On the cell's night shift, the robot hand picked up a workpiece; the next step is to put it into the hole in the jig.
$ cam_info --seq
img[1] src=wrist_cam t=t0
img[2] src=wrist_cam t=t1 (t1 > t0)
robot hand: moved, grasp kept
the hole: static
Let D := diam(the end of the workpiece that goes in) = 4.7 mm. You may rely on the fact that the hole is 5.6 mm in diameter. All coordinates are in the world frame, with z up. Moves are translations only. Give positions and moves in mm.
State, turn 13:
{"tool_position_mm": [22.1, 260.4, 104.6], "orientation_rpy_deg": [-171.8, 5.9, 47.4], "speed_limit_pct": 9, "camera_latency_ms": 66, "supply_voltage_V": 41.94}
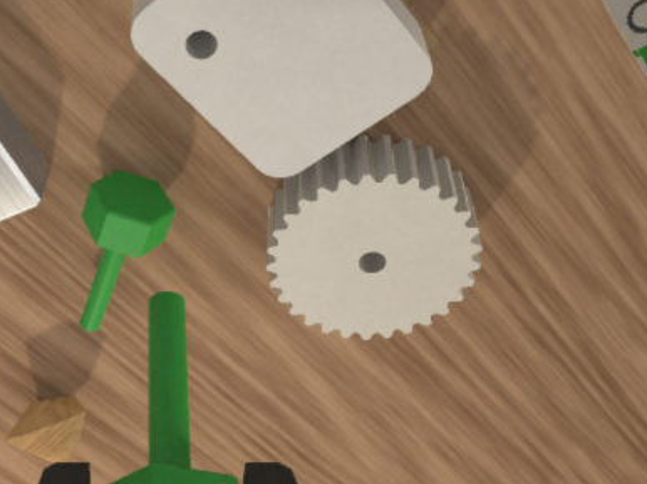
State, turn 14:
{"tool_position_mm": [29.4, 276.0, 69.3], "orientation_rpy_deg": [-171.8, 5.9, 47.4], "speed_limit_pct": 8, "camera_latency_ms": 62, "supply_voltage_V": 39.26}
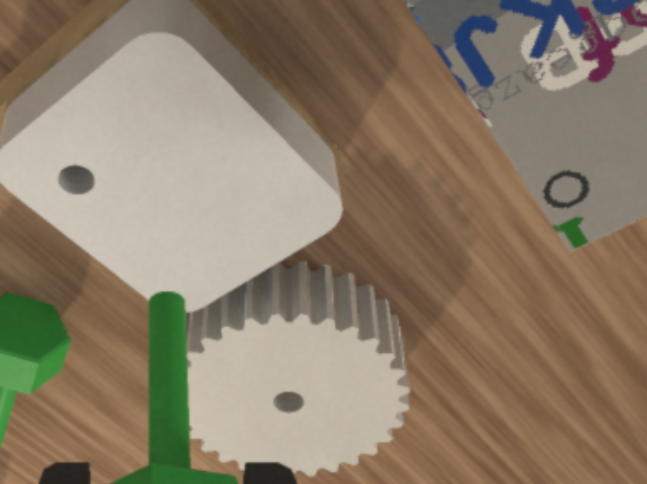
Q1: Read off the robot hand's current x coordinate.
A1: 29.4
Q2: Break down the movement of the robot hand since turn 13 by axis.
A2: [7.3, 15.6, -35.3]
